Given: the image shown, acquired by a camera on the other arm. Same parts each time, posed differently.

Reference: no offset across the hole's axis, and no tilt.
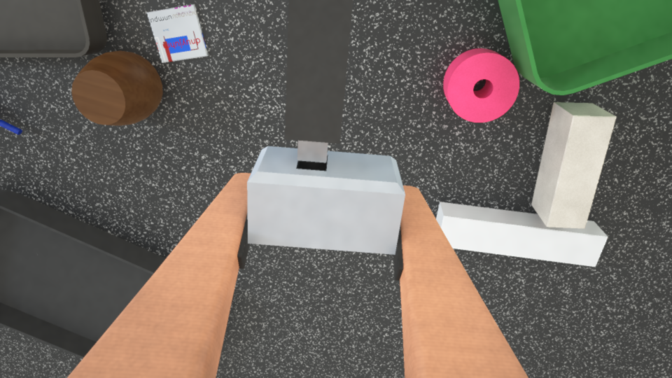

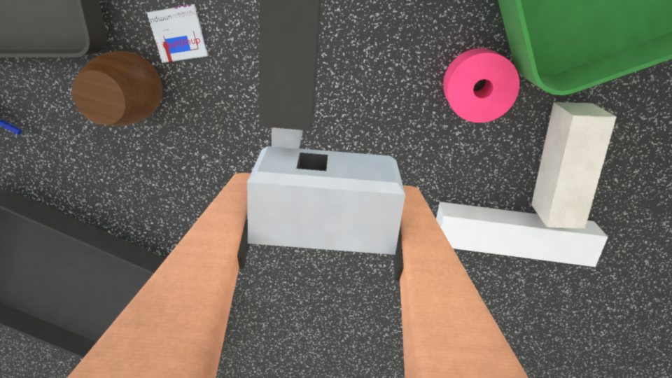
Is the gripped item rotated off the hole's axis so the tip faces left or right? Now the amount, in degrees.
0°
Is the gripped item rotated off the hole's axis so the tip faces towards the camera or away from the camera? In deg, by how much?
0°
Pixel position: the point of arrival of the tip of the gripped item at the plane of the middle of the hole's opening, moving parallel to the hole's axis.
(287, 148)
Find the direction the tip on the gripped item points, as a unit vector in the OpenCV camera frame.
[-0.09, 0.89, 0.45]

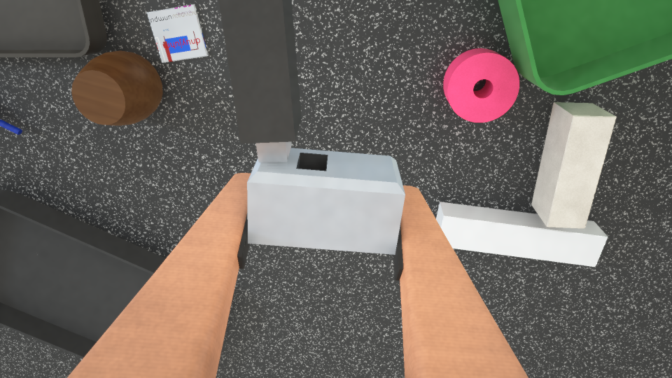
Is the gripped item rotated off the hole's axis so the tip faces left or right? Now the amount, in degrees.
7° right
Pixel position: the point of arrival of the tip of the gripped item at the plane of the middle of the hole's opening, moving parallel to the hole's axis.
(275, 157)
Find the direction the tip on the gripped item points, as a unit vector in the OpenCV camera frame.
[0.05, 0.89, 0.45]

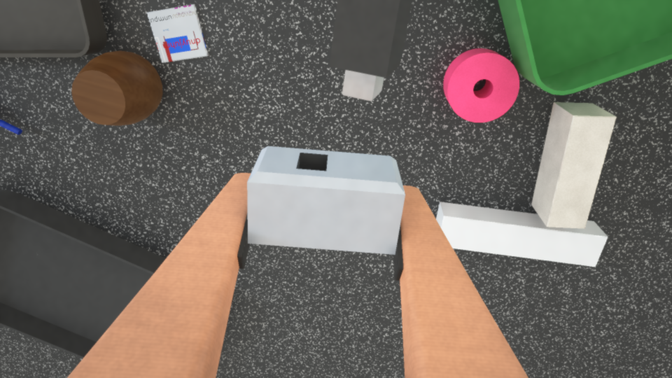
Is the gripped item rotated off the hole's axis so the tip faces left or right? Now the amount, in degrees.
3° left
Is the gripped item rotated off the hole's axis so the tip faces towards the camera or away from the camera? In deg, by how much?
0°
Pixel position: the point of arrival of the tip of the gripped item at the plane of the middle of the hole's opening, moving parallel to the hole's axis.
(354, 163)
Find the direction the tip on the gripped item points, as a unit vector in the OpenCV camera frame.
[-0.13, 0.88, 0.45]
